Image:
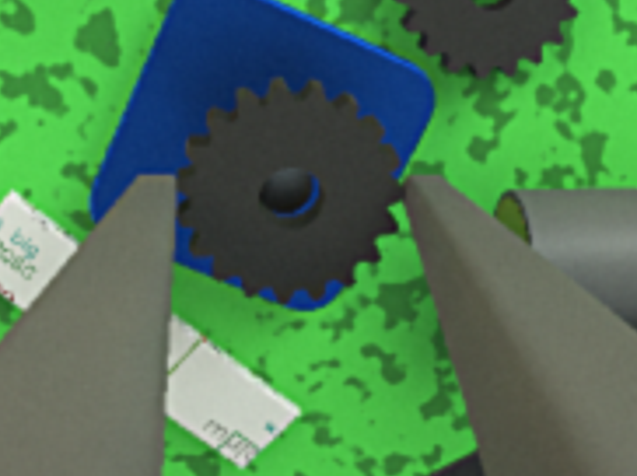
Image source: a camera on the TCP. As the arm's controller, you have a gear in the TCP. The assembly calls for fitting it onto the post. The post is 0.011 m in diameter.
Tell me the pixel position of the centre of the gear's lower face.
(288, 186)
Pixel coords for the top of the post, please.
(284, 187)
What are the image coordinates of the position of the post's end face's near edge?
(278, 160)
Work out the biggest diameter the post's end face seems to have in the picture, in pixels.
57 px
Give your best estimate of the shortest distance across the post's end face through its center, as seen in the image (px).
54 px
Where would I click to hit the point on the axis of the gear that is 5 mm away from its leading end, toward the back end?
(290, 195)
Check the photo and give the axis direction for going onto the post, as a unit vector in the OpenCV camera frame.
[0.00, -0.33, 0.94]
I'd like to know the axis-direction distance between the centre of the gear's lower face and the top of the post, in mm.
6.2 mm
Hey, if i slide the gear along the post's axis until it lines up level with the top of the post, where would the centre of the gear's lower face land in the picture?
(285, 176)
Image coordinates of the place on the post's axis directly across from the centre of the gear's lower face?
(287, 198)
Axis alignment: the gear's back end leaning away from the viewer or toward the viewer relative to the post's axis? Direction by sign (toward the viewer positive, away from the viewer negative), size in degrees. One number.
0
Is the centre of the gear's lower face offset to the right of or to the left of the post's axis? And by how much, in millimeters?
Right, 0.7 mm
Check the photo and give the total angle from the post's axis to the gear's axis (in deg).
0 deg
